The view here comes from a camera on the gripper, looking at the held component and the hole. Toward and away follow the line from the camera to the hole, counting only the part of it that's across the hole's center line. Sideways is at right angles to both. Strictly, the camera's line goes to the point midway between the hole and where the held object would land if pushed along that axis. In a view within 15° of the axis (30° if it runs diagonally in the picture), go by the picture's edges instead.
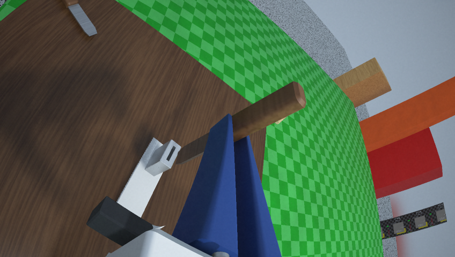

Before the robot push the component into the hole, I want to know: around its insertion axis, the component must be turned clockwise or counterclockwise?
Clockwise
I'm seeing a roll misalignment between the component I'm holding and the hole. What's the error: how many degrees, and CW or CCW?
12° CCW
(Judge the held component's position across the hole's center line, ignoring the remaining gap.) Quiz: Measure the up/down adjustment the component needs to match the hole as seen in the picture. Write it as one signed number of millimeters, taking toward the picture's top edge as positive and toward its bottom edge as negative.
+6.0 mm
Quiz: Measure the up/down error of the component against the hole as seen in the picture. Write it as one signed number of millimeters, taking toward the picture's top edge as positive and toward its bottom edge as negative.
-6.0 mm
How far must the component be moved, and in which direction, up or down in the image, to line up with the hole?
6.0 mm up
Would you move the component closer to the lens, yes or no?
No
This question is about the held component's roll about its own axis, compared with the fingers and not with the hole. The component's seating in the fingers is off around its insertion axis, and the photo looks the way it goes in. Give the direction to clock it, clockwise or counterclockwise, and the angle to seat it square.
clockwise, 13°
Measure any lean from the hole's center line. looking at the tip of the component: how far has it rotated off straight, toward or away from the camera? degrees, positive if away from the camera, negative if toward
-5°
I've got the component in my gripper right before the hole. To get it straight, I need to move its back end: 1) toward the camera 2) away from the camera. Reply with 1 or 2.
1
